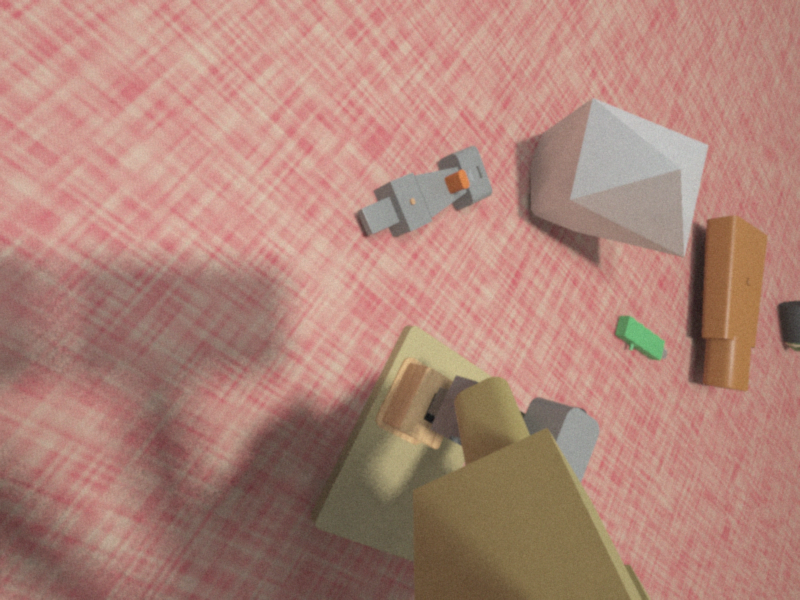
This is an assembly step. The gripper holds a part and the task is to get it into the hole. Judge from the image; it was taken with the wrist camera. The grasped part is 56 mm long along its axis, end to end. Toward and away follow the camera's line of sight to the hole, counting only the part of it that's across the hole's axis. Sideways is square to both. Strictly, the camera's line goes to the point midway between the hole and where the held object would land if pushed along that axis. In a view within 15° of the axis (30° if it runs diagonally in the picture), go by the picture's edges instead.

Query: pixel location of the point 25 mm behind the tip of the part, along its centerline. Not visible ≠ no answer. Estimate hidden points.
(484, 421)

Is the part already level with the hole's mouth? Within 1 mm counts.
yes

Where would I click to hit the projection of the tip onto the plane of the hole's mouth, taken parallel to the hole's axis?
(437, 401)

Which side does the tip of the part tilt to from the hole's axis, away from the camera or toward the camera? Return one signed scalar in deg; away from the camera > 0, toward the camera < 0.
2

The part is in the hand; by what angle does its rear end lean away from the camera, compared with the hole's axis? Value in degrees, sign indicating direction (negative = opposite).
-2

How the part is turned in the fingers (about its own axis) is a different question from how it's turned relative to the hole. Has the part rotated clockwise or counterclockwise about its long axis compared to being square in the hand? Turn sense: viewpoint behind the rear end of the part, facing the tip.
counterclockwise

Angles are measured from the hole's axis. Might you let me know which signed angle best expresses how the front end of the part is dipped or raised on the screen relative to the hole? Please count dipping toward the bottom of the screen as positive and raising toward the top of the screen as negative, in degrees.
-2°

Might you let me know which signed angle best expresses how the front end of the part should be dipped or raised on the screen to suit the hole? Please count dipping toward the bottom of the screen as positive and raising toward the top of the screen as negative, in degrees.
+2°

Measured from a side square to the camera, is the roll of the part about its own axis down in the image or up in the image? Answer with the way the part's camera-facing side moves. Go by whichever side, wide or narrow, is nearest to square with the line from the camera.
up
